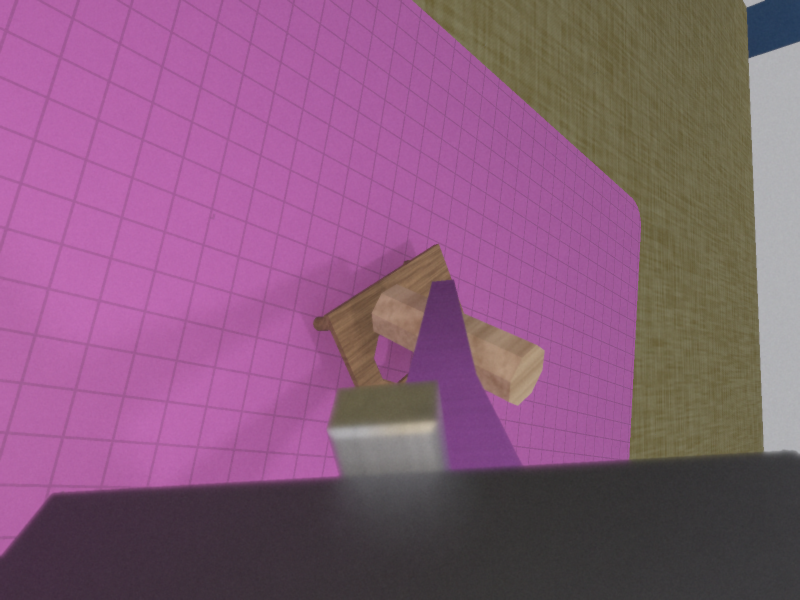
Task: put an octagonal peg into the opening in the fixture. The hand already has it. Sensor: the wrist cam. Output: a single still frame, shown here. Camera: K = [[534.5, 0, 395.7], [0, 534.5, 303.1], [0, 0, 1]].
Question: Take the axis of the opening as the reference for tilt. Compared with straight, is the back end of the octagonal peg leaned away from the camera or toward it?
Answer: Away from the camera
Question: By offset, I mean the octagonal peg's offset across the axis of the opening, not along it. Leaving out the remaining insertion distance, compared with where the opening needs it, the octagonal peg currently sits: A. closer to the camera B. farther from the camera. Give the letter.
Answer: A
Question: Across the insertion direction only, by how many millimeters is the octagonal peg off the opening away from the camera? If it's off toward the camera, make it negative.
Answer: -11.1 mm
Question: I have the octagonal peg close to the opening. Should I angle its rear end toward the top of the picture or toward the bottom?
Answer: Top
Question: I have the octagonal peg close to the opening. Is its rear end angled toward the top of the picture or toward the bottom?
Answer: Bottom
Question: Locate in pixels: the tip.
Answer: (390, 310)
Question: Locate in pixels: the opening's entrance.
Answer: (397, 354)
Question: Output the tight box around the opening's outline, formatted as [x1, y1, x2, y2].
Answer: [376, 325, 417, 383]
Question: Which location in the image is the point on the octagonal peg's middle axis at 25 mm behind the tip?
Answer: (450, 339)
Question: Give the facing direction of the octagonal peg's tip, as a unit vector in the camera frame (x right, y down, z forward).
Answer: [-0.73, -0.34, 0.60]
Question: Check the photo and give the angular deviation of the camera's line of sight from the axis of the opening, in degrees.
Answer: 44
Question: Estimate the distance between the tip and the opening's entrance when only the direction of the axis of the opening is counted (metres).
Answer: 0.0087
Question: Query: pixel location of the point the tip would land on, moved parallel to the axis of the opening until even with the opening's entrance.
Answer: (373, 311)
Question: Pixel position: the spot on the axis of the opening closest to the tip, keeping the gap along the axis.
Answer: (415, 354)
